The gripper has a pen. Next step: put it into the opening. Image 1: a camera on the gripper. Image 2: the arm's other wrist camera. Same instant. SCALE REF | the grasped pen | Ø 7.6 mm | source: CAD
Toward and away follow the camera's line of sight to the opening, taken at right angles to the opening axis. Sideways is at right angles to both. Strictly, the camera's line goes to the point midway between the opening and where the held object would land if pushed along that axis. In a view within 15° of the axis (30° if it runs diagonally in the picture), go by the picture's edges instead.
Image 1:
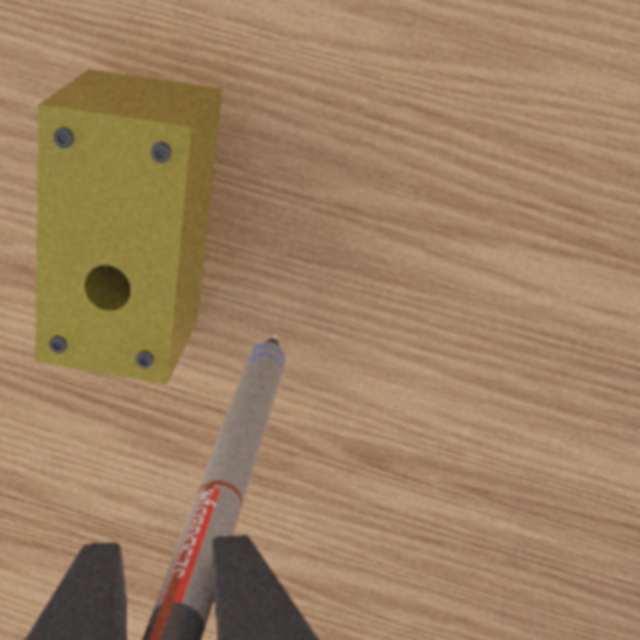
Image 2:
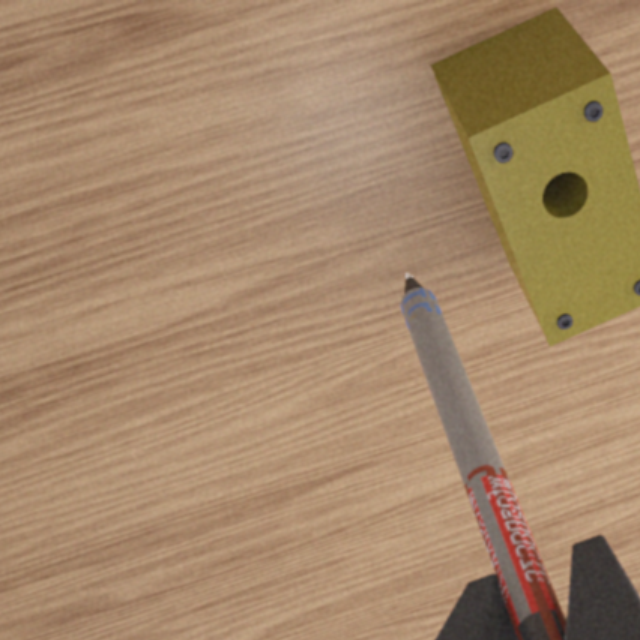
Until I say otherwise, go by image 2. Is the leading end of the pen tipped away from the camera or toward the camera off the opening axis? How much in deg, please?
0°
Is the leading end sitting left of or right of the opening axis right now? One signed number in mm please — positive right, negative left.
-38
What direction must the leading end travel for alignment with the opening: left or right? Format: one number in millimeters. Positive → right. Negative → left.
38
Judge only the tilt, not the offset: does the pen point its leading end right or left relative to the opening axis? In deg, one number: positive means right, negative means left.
-1
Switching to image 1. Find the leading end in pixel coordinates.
(274, 337)
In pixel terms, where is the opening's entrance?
(107, 288)
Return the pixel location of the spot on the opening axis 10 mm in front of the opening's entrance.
(95, 305)
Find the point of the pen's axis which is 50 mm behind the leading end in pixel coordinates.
(236, 449)
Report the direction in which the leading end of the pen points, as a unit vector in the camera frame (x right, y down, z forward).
[0.20, -0.56, 0.81]
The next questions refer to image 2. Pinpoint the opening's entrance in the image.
(565, 195)
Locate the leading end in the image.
(407, 274)
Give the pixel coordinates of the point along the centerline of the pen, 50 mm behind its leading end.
(462, 419)
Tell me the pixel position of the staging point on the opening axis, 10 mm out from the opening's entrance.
(579, 217)
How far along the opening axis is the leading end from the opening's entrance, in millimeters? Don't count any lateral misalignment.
6 mm
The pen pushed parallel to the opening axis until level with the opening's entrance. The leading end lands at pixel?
(402, 259)
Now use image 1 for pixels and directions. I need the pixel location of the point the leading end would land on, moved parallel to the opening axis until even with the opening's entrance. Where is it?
(278, 326)
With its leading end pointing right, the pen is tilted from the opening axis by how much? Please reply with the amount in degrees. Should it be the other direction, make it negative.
0
